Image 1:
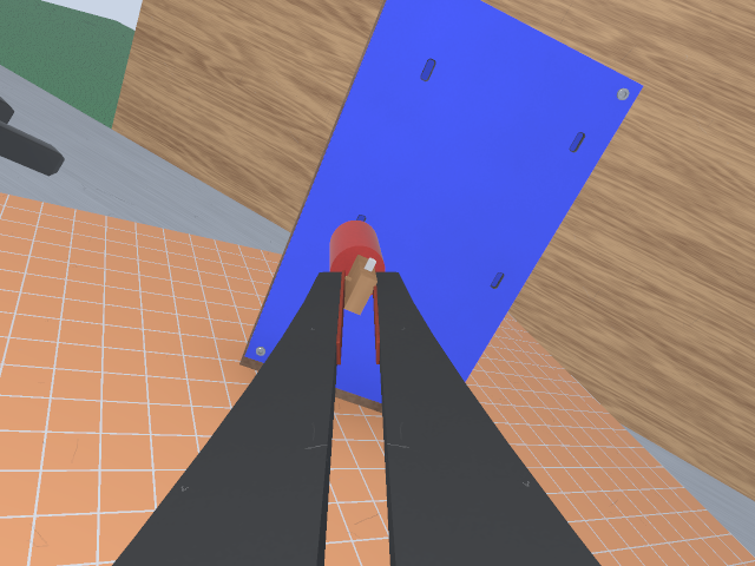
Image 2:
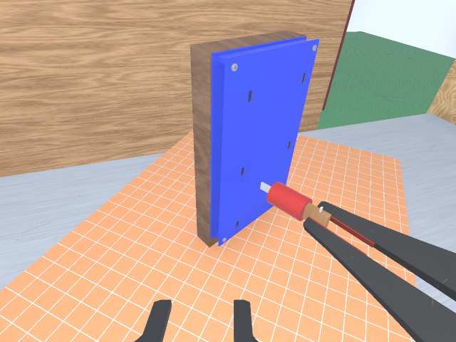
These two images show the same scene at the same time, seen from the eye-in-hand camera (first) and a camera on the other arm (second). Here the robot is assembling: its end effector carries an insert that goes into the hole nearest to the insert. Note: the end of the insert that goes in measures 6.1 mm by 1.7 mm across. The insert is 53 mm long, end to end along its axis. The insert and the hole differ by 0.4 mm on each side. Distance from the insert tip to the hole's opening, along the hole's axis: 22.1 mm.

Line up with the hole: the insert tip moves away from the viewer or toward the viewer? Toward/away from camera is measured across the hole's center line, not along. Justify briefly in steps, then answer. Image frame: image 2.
Image 2: tip at x=261, y=185, hole at x=242, y=171
Image 1: tip at x=352, y=234, hole at x=359, y=223
Let g be the gap along the axis, d the offset away from image 2's camera, and s the offset downward in image 2
s ≈ 1.0 mm
In image 2 it looks 16.8 mm out along the axis: 0.86 g + 0.52 d = 16.8
In image 1 it looks 3.6 mm out along the axis: 0.31 g + 0.88 d + 0.35 s = 3.6
Solving: g = 22.0 mm, d = -4.1 mm
Answer: Away
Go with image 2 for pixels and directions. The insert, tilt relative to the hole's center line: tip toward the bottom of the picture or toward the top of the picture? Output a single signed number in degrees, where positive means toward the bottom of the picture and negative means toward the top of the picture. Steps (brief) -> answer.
Tip at x=261, y=185
50 mm back along its center line: x=323, y=220
If it were straight, that would be at x=321, y=224
The difference has a component of 4.4 px toward the top of the picture
At about 1.6 px/mm, that's 4.4 / 1.6 = 2.8 mm
Its back end leans asin(2.8 / 50) = 3° that way, so its tip points toward the bottom of the picture
Answer: 3
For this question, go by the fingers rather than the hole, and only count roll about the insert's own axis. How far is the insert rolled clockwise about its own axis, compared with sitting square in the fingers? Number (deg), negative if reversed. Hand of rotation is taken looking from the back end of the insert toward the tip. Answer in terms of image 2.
25
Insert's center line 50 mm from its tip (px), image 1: x=360, y=291
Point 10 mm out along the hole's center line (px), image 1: x=359, y=232
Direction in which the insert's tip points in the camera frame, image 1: [-0.08, -0.38, 0.92]
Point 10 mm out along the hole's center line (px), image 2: x=251, y=177
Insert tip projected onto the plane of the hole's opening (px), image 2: x=239, y=171
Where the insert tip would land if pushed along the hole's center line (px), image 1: x=353, y=215
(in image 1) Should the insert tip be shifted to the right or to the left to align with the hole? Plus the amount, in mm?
Right, 2.5 mm
